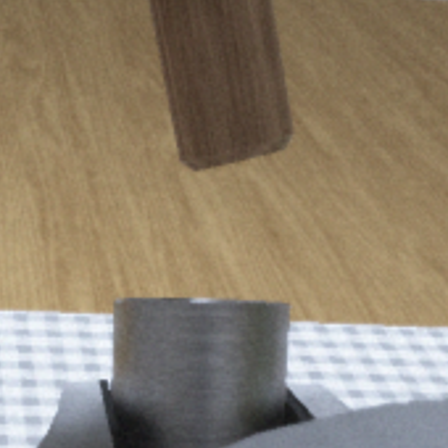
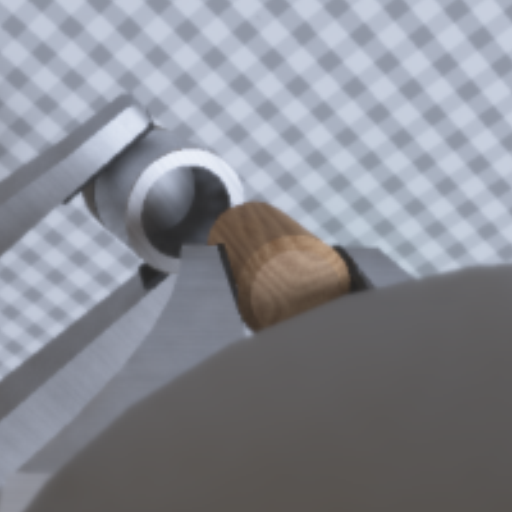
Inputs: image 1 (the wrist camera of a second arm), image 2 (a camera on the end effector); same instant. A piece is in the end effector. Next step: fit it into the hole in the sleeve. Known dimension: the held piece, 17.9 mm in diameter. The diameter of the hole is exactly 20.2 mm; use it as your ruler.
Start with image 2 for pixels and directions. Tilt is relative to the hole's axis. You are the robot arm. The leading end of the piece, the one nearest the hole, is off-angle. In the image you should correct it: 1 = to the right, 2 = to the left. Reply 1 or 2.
2
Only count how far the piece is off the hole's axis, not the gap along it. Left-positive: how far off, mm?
-5 mm
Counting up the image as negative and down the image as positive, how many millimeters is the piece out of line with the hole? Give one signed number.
+2 mm
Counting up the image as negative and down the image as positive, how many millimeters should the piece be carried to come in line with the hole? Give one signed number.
-2 mm
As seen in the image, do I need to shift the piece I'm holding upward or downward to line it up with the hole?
upward
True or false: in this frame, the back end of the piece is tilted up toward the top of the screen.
True
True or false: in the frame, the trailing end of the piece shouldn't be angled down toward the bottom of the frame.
False
